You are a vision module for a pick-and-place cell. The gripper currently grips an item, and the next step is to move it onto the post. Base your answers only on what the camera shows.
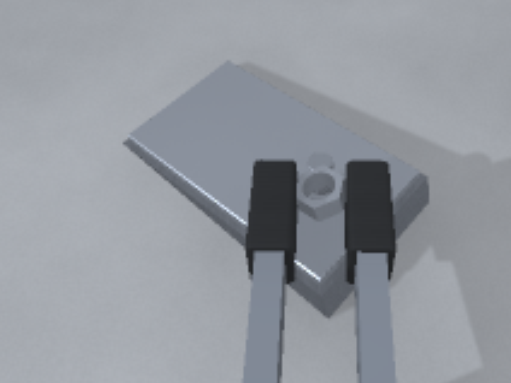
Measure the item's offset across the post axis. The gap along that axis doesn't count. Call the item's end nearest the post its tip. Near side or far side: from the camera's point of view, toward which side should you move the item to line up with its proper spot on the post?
Far side

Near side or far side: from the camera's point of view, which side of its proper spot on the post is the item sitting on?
Near side

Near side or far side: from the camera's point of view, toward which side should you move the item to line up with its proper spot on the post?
Far side

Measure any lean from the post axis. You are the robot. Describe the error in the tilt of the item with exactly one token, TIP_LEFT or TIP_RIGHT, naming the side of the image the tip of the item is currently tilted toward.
TIP_RIGHT
